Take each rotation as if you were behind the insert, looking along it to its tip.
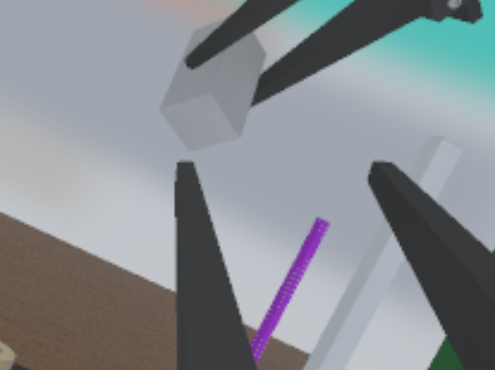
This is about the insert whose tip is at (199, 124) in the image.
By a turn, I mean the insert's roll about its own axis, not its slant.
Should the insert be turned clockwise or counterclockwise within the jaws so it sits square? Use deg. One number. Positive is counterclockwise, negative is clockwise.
5.0
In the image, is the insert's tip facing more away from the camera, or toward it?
Toward
